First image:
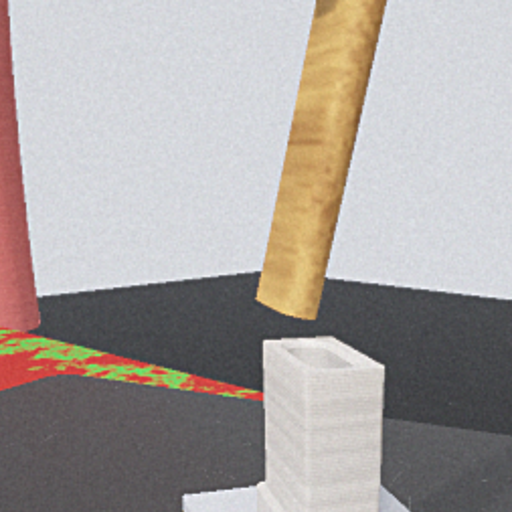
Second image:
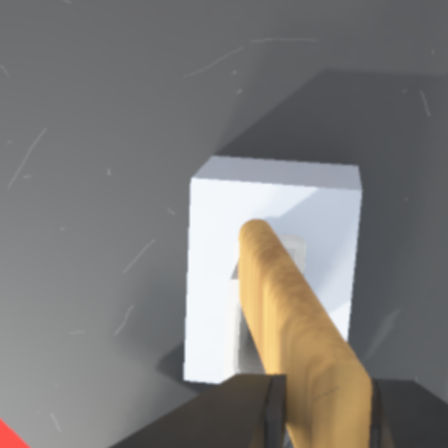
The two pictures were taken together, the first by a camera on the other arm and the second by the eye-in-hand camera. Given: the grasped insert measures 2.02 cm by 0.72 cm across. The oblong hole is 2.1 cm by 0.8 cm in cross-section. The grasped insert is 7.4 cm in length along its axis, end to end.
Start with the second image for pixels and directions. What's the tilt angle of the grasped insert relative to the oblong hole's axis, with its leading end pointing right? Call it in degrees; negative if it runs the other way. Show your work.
Leading end at (255, 265)
50 mm back along its center line: (302, 360)
If it were straight, that would be at (225, 356)
The difference has a component of 75.3 px right
At about 6.59 px/mm, that's 75.3 / 6.59 = 11.4 mm
Its tail end leans asin(11.4 / 50) = 13° that way, so its leading end points left
Final answer: -13
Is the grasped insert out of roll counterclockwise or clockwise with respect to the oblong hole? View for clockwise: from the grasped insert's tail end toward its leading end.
Counterclockwise
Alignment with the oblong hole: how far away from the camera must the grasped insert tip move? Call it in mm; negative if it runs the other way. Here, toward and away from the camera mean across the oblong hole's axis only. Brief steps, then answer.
The second image: leading end at (255, 265), oblong hole at (256, 339)
The first image: leading end at (284, 309), oblong hole at (319, 353)
Let g be the gap along the axis, d the offset away from the second image's camera, and s the offset to the right in the second image
s ≈ -4.5 mm
In the second image it looks -14.9 mm out along the axis: 0.37 g + 0.93 d + 0.03 s = -14.9
In the first image it looks 8.4 mm out along the axis: 0.98 g - 0.21 d + 0.03 s = 8.4
Solving: g = 4.9 mm, d = -17.8 mm
Final answer: 17.8
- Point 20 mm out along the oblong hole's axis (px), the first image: (320, 233)
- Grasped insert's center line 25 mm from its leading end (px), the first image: (313, 173)
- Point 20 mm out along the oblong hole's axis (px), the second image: (247, 375)
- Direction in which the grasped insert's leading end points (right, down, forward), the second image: [-0.12, -0.32, 0.94]
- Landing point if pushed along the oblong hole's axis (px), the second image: (257, 259)
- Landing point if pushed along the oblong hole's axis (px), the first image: (285, 333)
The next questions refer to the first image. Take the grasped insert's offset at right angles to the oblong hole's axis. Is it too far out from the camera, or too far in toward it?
Too far out from the camera, 17.3 mm.
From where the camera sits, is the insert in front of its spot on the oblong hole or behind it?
behind
